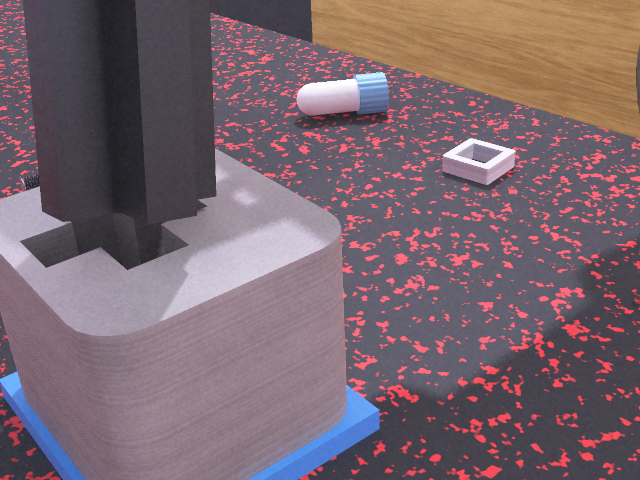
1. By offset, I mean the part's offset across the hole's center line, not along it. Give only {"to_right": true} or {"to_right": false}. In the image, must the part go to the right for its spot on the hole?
{"to_right": false}
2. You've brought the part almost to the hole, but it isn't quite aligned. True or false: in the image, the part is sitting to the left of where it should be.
False
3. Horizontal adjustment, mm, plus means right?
-4.6 mm
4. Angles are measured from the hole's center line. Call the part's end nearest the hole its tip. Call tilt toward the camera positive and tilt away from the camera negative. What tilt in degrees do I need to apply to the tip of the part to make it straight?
-13°
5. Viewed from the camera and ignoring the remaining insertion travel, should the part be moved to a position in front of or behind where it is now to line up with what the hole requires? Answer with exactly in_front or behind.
behind
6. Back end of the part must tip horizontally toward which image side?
Left
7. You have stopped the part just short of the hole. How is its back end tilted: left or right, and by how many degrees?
Right, 6°
